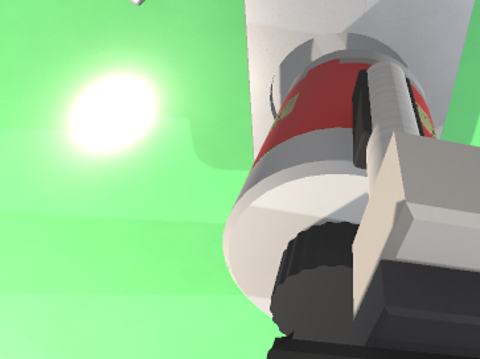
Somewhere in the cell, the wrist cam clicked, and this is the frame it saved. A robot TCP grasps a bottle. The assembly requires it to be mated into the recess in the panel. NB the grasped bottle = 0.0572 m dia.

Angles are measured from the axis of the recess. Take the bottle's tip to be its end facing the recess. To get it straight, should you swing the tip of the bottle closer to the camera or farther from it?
closer

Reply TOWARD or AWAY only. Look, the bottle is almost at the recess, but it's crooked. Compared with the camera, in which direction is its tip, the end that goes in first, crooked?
AWAY

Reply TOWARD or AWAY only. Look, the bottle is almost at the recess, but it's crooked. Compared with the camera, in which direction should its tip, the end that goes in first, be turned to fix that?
TOWARD

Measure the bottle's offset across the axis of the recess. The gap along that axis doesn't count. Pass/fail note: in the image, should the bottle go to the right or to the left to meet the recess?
To the left

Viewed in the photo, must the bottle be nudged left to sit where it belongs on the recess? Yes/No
Yes

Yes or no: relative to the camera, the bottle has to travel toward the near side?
Yes

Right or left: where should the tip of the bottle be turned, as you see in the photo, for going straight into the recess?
left

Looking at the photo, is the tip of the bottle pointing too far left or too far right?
It's pointing too far right.
